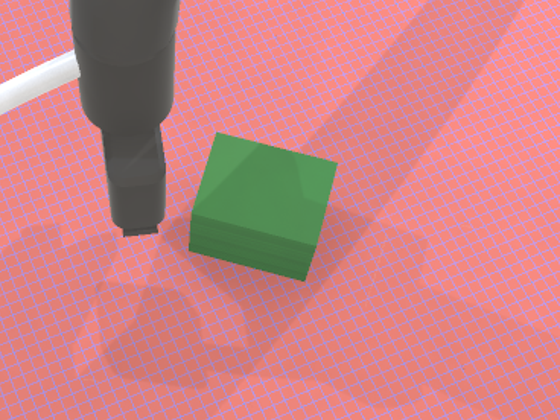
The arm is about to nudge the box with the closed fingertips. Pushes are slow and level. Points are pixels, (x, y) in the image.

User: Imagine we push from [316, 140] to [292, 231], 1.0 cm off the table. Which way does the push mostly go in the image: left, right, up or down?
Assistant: down

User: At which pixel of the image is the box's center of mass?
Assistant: [261, 208]

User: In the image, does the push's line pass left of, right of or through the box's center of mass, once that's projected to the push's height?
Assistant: Right of it

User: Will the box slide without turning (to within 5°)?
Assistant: No.
